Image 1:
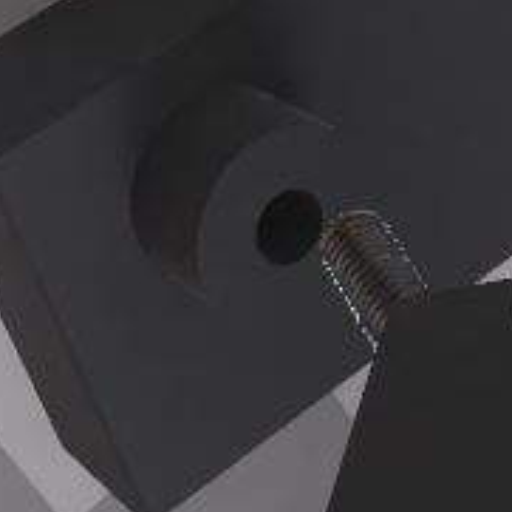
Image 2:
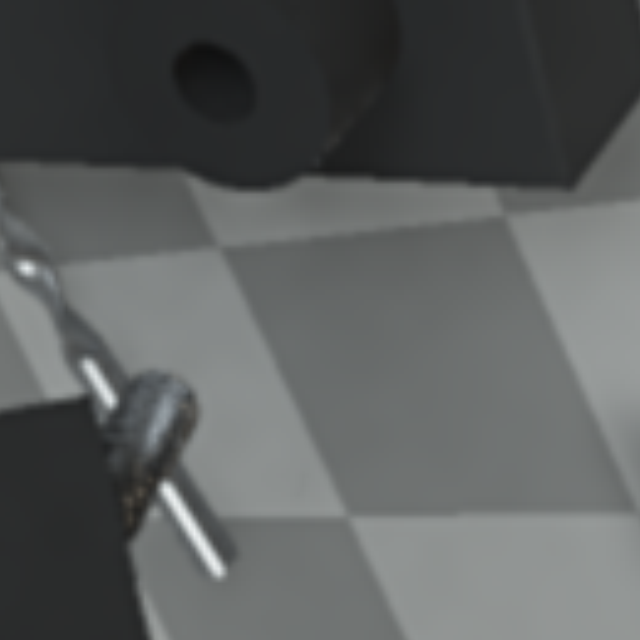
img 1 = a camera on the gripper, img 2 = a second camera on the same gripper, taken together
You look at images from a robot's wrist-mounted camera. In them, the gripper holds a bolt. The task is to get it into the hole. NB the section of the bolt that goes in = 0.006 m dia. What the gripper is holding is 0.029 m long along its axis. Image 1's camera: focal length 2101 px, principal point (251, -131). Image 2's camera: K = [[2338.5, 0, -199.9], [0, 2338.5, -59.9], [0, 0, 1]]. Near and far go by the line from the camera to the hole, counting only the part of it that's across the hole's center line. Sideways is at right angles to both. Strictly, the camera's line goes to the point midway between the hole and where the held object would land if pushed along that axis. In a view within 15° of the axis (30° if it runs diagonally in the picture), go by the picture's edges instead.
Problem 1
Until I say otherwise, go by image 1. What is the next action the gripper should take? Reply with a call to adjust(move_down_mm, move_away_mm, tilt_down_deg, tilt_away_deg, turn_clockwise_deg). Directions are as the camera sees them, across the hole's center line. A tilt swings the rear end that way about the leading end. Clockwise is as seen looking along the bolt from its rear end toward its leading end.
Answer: adjust(2.1, 14.1, -18, 2, 0)
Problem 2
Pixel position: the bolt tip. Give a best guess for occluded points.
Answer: (352, 238)
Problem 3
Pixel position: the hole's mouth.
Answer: (289, 227)
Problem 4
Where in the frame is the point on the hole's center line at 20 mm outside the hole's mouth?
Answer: (414, 306)
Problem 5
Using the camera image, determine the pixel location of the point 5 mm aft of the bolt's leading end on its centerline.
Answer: (374, 275)
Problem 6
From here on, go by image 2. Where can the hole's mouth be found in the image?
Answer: (214, 83)
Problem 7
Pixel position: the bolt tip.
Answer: (161, 404)
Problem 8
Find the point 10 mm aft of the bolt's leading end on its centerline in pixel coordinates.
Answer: (123, 471)
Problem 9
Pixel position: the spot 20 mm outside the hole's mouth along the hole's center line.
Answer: (85, 213)
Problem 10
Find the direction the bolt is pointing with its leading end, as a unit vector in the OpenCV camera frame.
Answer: [0.40, -0.29, 0.87]
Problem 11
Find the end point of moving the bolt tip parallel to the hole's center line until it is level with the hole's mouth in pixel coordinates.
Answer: (313, 228)
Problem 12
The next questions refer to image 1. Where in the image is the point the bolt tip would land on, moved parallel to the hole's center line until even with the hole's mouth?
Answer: (198, 144)
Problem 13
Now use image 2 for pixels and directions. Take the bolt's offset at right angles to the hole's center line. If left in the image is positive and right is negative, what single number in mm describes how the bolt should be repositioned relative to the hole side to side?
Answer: +13 mm
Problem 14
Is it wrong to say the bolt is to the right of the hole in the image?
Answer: No
